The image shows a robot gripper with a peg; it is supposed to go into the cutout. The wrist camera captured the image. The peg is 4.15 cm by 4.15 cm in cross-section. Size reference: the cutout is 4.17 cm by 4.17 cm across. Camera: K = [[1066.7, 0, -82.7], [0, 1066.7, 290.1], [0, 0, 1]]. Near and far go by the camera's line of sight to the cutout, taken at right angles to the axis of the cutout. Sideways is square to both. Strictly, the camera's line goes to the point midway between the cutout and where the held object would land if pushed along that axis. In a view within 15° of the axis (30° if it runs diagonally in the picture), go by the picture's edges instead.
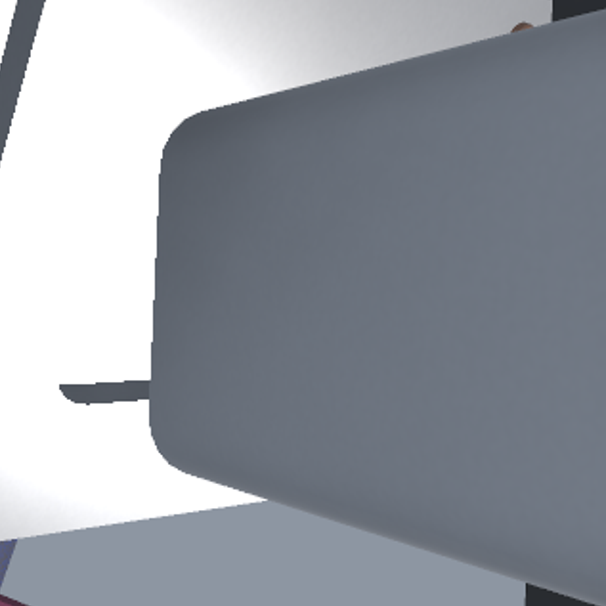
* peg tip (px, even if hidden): (301,297)
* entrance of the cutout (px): (218,262)
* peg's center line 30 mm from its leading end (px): (517,304)
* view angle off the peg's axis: 38°
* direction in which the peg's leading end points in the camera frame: [-0.32, -0.02, 0.95]
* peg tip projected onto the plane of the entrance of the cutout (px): (224,246)
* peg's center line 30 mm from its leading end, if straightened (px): (524,444)

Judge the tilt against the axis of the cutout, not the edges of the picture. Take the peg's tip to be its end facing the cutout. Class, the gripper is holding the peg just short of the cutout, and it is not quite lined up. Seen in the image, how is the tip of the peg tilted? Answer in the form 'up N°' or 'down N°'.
down 20°

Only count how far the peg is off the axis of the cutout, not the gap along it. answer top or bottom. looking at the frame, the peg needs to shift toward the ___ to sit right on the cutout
bottom

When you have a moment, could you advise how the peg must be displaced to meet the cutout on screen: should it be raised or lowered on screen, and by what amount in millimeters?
Lowered, 2.1 mm

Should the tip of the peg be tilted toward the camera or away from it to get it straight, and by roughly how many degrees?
Toward the camera, 22°

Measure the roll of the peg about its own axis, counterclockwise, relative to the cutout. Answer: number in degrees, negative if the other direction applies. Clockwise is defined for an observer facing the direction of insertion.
0
